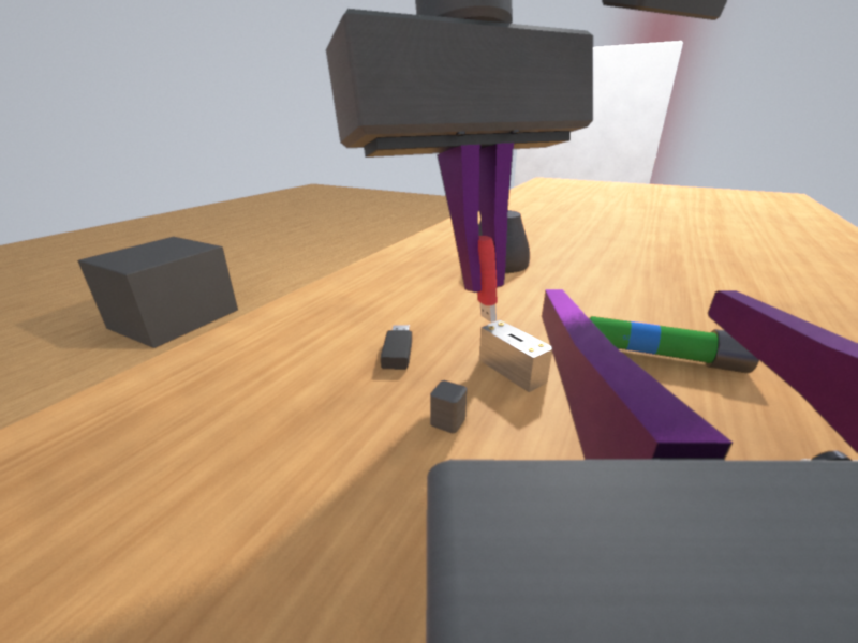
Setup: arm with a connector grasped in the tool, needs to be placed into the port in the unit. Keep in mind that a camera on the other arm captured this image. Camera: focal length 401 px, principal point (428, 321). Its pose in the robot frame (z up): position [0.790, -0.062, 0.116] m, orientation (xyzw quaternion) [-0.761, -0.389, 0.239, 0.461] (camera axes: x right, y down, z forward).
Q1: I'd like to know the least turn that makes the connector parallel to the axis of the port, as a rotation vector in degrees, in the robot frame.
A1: [-6, 4, 0]
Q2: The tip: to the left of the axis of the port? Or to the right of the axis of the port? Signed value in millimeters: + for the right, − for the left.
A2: -17.5
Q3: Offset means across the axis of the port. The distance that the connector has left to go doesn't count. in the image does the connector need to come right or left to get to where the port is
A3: right
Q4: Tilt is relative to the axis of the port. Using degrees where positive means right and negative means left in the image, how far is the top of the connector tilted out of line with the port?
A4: -7°
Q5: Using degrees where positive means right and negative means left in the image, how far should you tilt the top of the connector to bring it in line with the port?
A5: 7°
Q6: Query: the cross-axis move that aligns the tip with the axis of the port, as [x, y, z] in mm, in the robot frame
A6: [23.8, 0.1, 0.0]
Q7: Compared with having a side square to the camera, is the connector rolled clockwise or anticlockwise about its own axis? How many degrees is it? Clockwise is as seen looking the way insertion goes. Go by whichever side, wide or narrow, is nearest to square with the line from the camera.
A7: 32° anticlockwise
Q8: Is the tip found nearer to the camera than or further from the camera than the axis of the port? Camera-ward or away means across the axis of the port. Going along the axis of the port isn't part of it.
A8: further
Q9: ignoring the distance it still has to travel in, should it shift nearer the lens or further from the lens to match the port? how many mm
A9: nearer the lens, 16.1 mm
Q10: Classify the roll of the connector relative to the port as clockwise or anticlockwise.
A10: clockwise
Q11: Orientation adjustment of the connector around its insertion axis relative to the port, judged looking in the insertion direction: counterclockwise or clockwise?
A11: counterclockwise
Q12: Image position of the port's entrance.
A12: (515, 337)
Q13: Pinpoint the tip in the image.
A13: (488, 318)
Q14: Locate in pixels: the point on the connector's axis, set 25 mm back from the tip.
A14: (486, 282)
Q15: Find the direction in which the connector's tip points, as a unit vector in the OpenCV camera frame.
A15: [0.13, 0.88, 0.46]
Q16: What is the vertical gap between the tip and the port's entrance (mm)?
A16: 3.4
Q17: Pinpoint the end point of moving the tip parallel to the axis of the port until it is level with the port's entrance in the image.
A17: (488, 323)
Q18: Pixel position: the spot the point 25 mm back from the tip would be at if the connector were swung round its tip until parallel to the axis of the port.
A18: (491, 282)
